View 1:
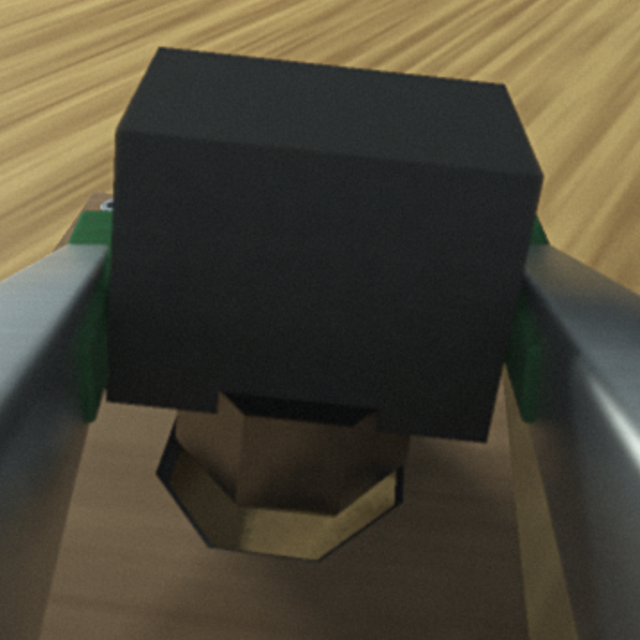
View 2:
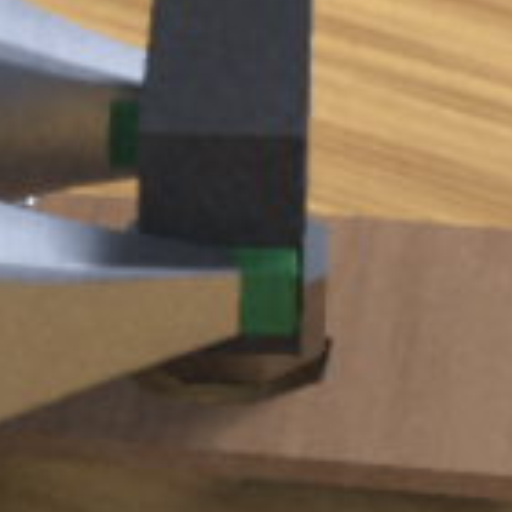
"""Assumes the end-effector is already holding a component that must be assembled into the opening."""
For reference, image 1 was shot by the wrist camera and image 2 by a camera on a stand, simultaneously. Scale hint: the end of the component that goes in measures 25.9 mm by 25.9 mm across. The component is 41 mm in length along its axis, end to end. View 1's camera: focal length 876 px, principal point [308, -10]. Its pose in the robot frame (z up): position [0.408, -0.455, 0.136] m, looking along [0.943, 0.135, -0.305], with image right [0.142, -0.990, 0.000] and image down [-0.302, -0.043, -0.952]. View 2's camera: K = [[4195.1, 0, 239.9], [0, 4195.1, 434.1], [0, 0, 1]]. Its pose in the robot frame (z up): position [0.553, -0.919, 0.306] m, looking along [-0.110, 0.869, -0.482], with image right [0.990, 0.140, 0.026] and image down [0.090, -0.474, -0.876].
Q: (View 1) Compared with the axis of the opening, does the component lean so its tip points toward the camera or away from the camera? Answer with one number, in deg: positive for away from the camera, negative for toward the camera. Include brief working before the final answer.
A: If it were straight, the component would be seen about 46° from end-on
It's seen about 45° from end-on
Its top leans 46 - 45 = 1° toward the camera, so its tip points away from the camera
Answer: 1
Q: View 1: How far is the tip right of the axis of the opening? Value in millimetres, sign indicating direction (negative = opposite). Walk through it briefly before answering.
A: Tip at [292, 420], opening at [285, 446]
Gap along the axis ≈ 3.3 mm
Pushed straight in, it lands at [292, 442]
Its miss has a component of 7.4 px right
Scale that way ≈ 8.45 px/mm
Offset = 7.4 / 8.45 = 0.9 mm
Answer: 0.9
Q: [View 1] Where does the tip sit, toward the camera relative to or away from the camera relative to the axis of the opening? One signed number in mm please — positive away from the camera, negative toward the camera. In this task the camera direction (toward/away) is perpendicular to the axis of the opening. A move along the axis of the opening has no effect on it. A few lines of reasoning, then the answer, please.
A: View 1: tip at [292, 420], opening at [285, 446]
View 2: tip at [225, 331], opening at [220, 351]
Let g be the gap along the axis, d the offset away from view 1's camera, and s the offset to the right in view 1
s ≈ 0.9 mm
In view 1 it looks 2.7 mm out along the axis: 0.7 g + 0.71 d = 2.7
In view 2 it looks 0.6 mm across the axis (right is positive): 1.0 d + 0.04 s = 0.6
Solving: g = 3.3 mm, d = 0.6 mm
Answer: 0.6
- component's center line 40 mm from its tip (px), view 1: [329, 115]
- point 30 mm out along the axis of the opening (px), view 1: [282, 225]
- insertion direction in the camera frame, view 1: [0.00, 0.95, 0.31]
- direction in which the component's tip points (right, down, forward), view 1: [-0.10, 0.94, 0.32]
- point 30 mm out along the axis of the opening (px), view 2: [225, 140]
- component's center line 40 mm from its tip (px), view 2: [227, 61]
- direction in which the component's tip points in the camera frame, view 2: [-0.01, 0.82, 0.57]
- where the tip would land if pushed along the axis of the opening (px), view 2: [224, 354]
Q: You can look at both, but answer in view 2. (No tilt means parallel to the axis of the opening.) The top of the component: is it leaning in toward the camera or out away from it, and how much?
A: In toward the camera, 6 degrees
